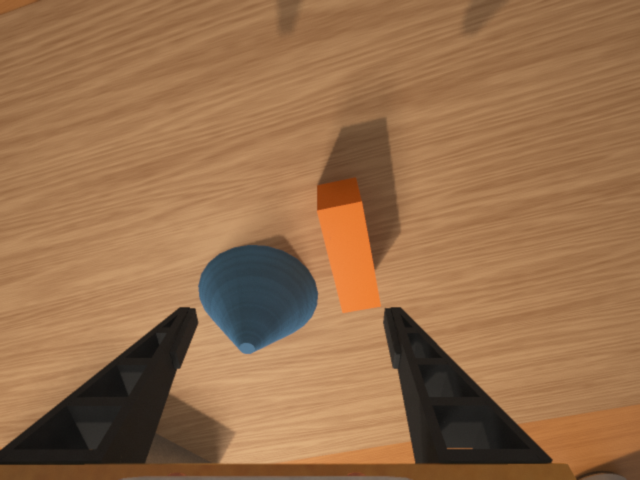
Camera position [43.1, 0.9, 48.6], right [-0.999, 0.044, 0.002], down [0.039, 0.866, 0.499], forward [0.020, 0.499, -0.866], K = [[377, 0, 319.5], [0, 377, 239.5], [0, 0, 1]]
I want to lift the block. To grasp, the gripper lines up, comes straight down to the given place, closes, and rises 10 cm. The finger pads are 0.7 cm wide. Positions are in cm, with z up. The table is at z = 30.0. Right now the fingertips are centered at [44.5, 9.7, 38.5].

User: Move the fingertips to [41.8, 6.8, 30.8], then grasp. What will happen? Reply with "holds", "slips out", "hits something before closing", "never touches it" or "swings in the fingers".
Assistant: never touches it
